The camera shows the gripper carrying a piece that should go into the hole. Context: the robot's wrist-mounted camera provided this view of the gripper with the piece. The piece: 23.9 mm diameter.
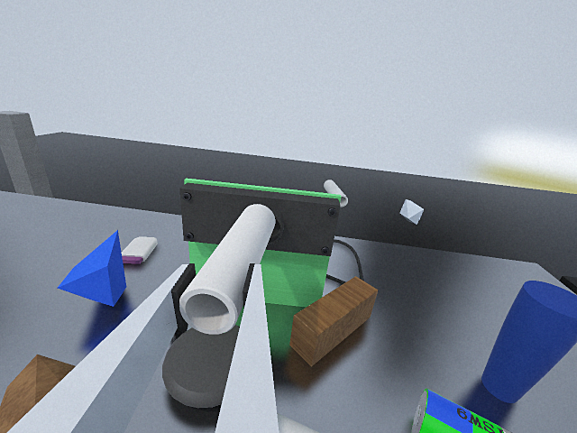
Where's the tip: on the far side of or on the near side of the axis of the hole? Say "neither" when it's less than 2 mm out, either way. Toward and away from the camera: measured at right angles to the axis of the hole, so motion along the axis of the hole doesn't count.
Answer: Near side
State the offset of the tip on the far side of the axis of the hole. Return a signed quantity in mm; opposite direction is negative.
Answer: -13
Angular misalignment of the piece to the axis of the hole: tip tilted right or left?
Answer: Right
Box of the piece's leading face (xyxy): [241, 204, 275, 235]
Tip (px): [258, 220]
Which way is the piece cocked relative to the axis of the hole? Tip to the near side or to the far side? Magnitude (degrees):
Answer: Far side, 1°
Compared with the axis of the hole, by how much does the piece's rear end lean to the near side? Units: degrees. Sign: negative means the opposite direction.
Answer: 1
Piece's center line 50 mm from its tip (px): [237, 257]
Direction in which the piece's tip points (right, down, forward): [0.12, -0.38, 0.92]
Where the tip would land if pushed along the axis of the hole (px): [261, 212]
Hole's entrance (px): [264, 228]
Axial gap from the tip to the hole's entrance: 14 mm
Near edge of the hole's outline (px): [268, 214]
